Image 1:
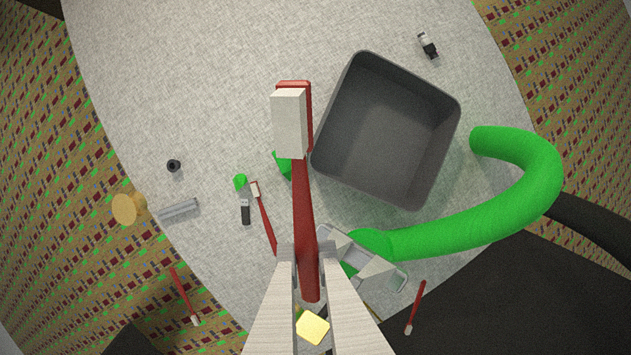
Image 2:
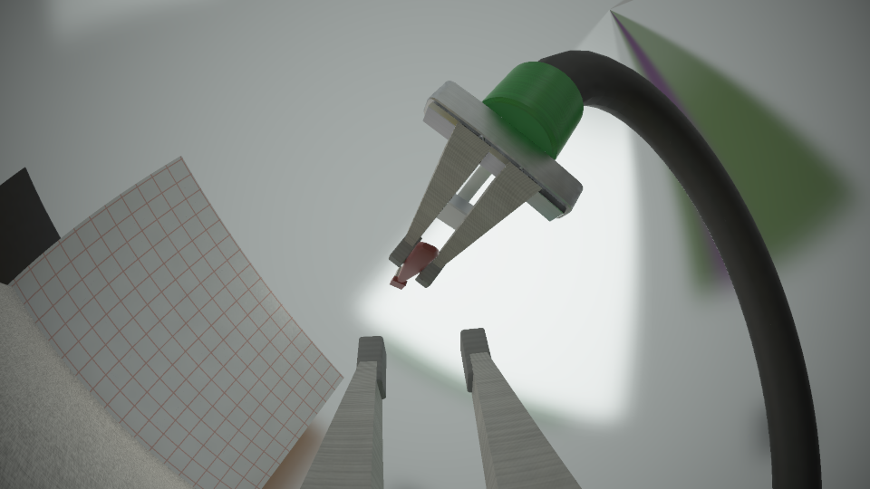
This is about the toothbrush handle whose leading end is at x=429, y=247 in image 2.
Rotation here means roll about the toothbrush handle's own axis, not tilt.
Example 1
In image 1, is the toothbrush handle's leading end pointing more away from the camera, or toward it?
Away
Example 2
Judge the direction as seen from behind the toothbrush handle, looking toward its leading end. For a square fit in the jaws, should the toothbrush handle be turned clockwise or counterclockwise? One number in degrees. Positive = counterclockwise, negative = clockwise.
15
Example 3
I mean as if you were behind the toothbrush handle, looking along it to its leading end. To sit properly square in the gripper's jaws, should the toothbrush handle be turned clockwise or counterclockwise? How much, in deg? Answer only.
Counterclockwise, 15°
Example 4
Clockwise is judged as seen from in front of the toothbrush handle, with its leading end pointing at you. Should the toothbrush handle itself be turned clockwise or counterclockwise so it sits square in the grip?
Clockwise
